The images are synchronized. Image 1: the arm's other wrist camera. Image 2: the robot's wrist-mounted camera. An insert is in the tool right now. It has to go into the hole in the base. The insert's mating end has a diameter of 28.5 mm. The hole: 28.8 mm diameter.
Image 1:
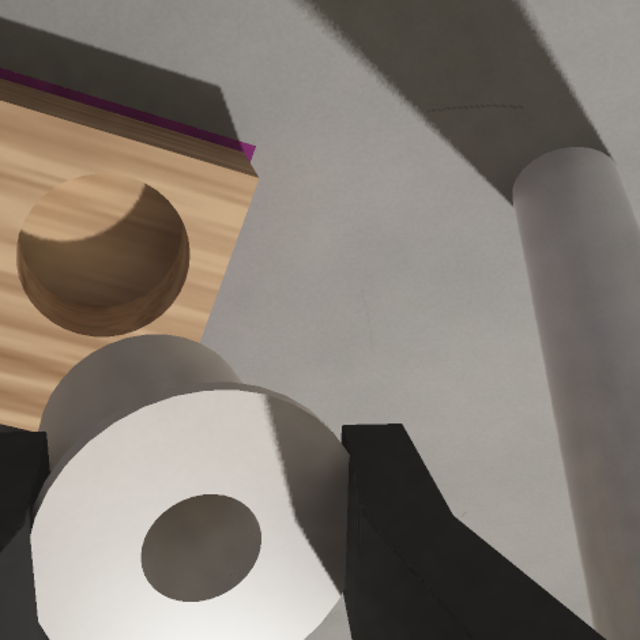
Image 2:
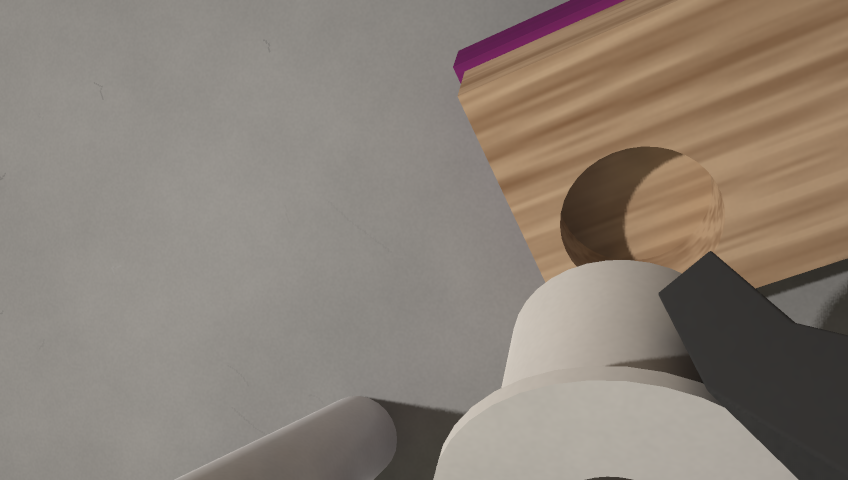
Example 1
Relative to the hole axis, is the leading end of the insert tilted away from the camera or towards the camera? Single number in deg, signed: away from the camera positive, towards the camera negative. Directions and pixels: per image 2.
-5
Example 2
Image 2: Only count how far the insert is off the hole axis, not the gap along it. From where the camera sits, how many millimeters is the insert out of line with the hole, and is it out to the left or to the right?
7 mm, to the left
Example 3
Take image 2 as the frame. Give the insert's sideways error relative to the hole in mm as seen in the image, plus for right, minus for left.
-7 mm
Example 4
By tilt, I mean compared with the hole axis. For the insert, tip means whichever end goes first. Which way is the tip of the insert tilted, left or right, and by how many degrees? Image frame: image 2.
Right, 7 degrees
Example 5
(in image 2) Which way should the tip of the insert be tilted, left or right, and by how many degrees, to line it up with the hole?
Left, 7 degrees
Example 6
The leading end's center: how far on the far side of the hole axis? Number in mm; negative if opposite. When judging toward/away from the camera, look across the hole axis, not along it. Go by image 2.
-5
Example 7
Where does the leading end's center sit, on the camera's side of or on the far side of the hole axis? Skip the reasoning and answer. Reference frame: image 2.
camera's side
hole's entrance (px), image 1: [103, 257]
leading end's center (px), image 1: [146, 434]
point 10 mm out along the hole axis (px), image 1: [106, 279]
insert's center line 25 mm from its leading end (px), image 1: [196, 537]
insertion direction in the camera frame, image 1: [-0.12, -0.39, 0.92]
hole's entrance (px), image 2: [641, 222]
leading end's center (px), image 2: [623, 352]
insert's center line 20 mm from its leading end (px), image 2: [618, 470]
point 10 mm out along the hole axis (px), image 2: [647, 247]
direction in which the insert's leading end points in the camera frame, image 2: [0.22, -0.53, 0.82]
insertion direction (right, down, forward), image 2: [0.12, -0.44, 0.89]
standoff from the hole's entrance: 47 mm
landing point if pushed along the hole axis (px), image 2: [598, 204]
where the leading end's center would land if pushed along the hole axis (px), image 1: [125, 299]
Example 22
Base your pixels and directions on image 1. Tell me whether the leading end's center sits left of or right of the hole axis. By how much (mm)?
right, 3 mm
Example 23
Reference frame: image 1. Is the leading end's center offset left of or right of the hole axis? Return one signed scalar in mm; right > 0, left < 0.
3
